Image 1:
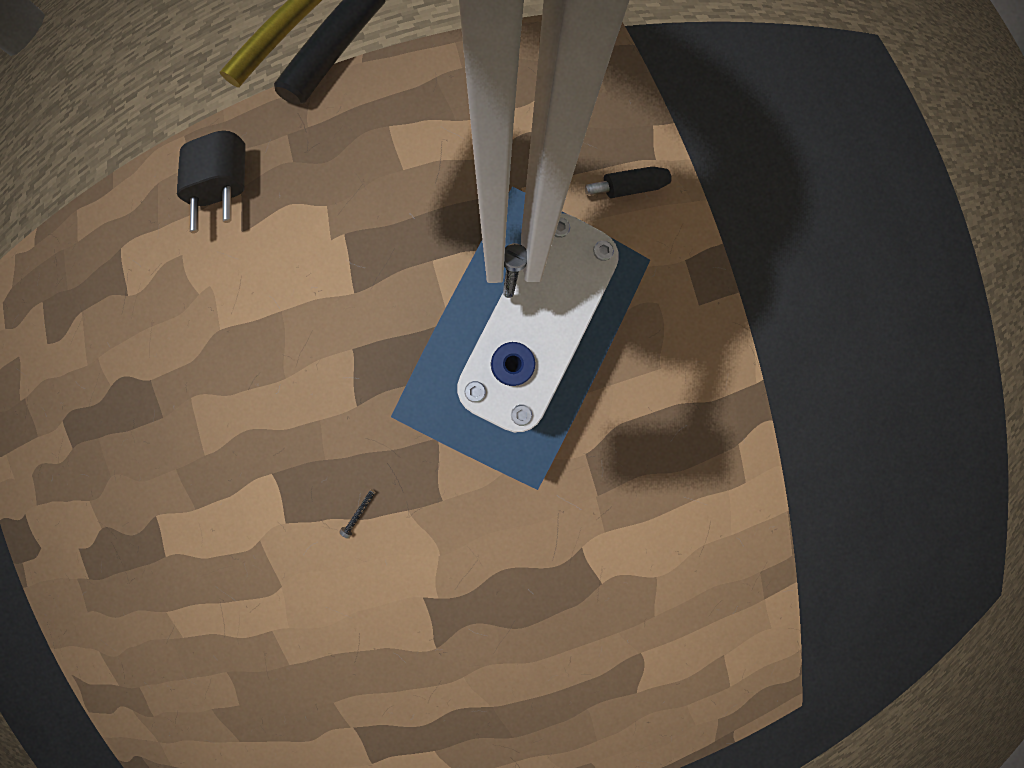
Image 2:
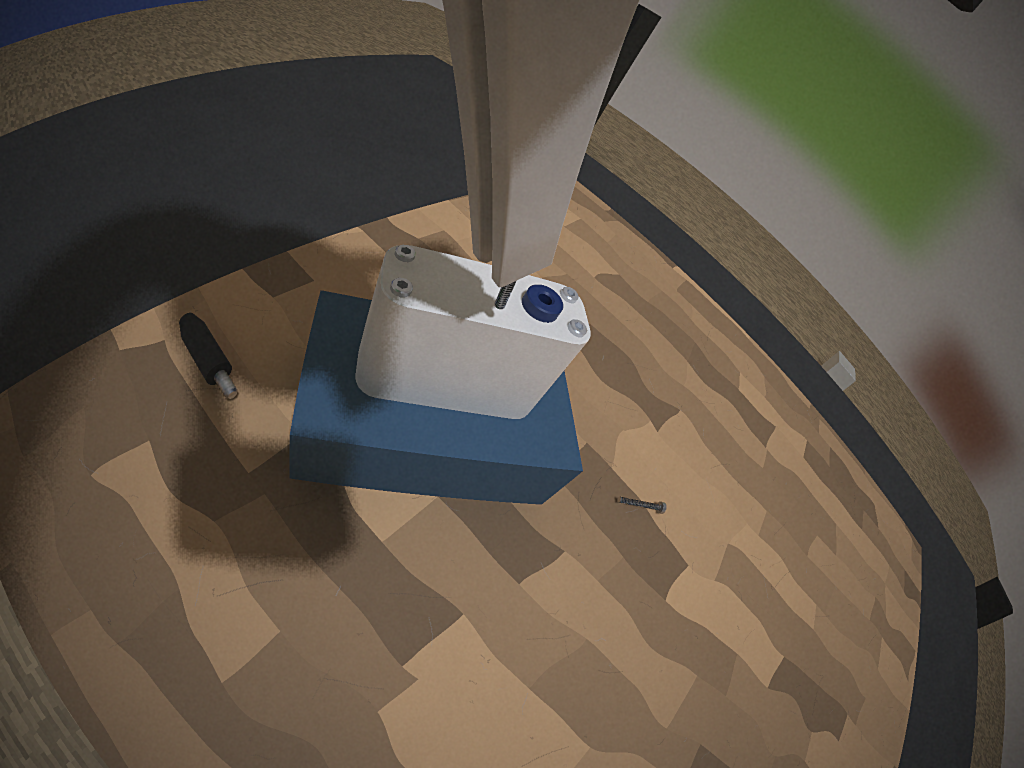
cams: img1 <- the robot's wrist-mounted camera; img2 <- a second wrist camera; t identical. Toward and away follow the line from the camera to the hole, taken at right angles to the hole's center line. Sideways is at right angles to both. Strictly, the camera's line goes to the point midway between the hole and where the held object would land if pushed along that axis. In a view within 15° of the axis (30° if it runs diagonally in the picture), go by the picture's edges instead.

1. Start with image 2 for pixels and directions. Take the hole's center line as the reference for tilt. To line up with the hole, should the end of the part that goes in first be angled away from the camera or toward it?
toward

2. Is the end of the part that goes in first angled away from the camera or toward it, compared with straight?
away

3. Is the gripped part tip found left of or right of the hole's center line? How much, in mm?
9.6 mm left

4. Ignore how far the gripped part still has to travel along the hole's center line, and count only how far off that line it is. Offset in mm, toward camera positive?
15.7 mm

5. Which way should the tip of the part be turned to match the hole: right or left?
Left

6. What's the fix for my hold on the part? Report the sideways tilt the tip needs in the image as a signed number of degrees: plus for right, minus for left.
-4°
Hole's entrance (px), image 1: [513, 363]
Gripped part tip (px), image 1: [508, 293]
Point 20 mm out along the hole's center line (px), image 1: [520, 360]
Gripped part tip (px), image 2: [499, 305]
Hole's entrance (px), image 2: [546, 297]
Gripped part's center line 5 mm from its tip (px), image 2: [505, 292]
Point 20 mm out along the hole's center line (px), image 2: [580, 246]
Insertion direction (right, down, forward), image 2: [-0.40, 0.55, 0.73]
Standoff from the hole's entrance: 1.6 mm
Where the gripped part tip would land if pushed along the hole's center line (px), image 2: [497, 309]
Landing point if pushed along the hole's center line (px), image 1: [508, 294]
